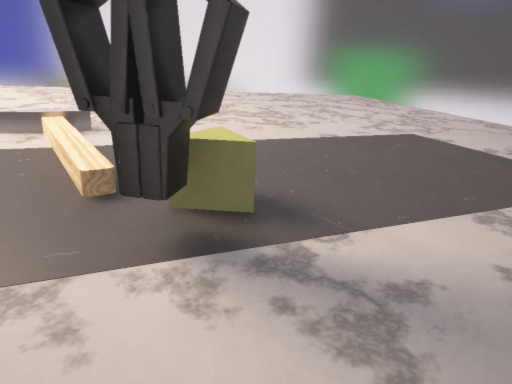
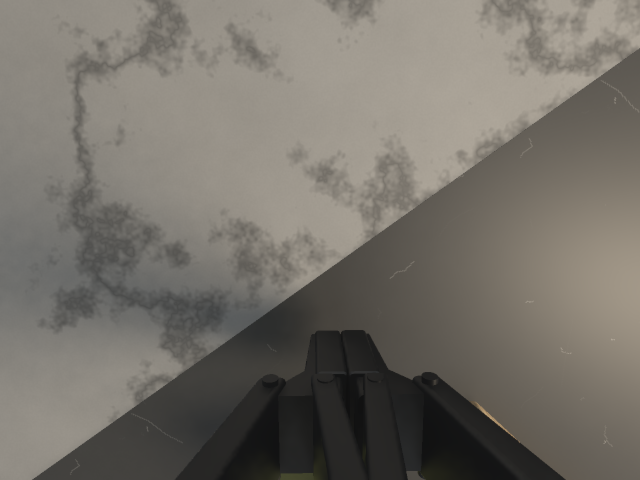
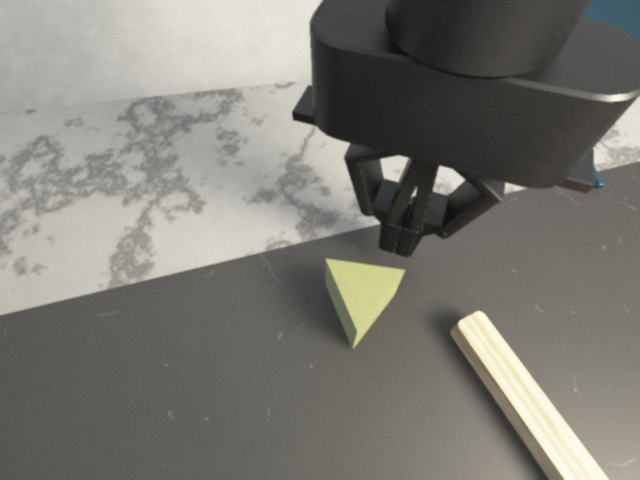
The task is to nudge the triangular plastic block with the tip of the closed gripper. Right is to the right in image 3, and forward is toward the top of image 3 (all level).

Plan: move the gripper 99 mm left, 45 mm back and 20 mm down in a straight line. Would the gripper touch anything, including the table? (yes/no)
yes
